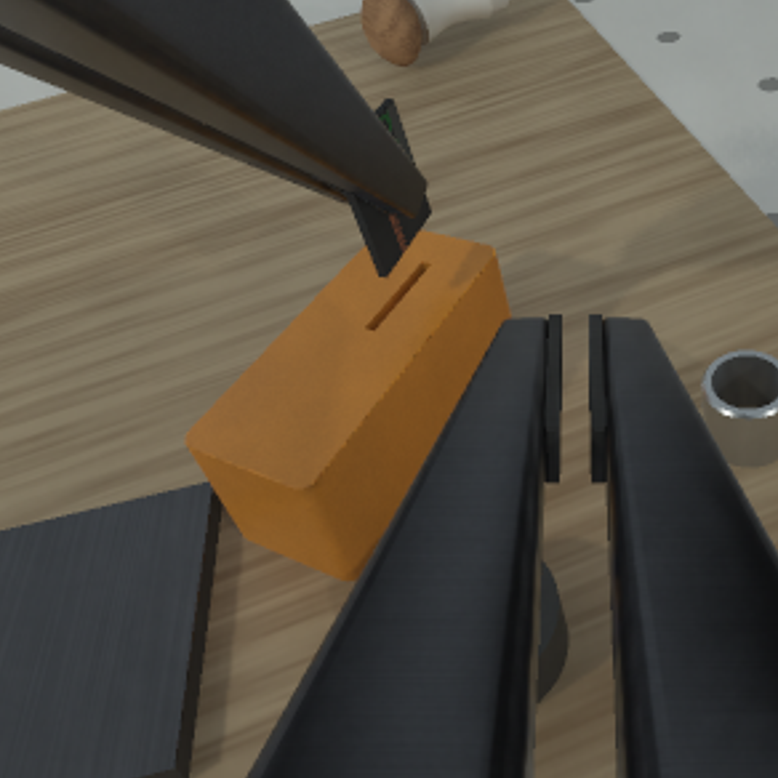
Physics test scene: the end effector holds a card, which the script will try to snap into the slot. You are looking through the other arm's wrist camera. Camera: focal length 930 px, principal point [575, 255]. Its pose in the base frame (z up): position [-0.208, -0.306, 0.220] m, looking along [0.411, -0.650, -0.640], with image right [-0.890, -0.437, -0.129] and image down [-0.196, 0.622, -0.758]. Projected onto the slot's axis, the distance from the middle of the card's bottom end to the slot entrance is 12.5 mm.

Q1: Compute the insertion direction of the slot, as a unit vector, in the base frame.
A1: [0.00, 0.00, -1.00]
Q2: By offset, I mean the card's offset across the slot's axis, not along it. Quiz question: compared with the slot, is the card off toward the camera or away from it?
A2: Away from it
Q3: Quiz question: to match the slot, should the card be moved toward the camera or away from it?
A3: Toward it
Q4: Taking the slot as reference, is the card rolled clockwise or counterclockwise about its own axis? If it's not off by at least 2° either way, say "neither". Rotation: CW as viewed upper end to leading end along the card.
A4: Counterclockwise
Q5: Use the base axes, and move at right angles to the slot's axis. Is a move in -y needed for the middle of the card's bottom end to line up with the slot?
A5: No
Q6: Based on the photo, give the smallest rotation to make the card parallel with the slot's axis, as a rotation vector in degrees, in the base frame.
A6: [0, -3, 0]
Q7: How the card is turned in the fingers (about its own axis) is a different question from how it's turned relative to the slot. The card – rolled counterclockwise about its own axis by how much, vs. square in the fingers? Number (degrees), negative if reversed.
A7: 8
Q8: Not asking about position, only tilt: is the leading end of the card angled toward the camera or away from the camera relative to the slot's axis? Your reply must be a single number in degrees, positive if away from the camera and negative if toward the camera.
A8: -2
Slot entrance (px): [399, 295]
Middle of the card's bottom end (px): [406, 244]
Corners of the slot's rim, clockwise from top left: [422, 261], [432, 263], [374, 331], [364, 328]
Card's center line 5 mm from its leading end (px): [400, 227]
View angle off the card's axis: 55°
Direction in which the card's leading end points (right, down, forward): [0.17, 0.76, 0.62]
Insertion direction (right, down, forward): [0.13, 0.76, 0.64]
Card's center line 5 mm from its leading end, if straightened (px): [401, 227]
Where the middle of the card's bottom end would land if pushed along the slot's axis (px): [419, 283]
